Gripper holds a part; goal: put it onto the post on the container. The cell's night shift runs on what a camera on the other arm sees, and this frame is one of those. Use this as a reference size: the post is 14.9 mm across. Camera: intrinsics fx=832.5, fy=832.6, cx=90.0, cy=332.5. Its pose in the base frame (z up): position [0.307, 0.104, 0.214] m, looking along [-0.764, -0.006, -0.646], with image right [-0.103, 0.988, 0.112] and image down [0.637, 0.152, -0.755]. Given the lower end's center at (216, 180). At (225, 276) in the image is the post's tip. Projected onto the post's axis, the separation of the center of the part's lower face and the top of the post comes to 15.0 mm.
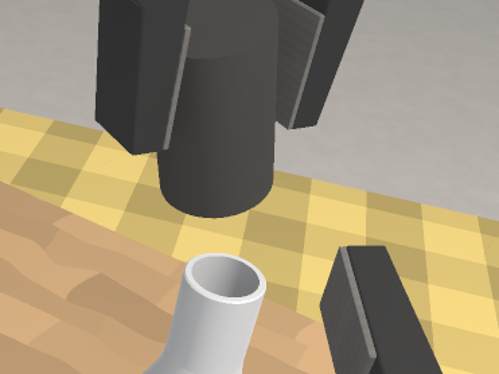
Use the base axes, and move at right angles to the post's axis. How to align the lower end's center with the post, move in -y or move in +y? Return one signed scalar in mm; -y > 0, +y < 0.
-5
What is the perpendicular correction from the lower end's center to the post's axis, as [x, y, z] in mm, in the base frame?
[6.2, 4.8, 0.0]
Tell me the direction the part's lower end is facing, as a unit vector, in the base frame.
[-0.19, 0.23, -0.95]
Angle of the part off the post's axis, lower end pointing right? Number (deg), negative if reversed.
12
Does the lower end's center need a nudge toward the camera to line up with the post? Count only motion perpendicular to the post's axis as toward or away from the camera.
yes
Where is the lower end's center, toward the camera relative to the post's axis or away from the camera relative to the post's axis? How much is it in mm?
away, 5 mm
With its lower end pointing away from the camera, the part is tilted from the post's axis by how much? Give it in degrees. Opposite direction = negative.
13
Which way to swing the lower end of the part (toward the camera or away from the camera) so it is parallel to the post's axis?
toward
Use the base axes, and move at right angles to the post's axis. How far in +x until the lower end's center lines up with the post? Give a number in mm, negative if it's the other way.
6
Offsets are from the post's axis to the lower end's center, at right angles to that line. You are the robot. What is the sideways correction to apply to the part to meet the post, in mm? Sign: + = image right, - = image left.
+6 mm
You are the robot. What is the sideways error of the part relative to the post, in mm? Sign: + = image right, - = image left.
-6 mm
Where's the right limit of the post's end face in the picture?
(266, 286)
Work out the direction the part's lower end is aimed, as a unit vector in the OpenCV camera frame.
[0.14, 0.63, 0.76]
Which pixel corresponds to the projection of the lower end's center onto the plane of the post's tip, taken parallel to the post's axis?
(198, 252)
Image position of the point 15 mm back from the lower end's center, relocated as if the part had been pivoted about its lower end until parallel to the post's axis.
(235, 98)
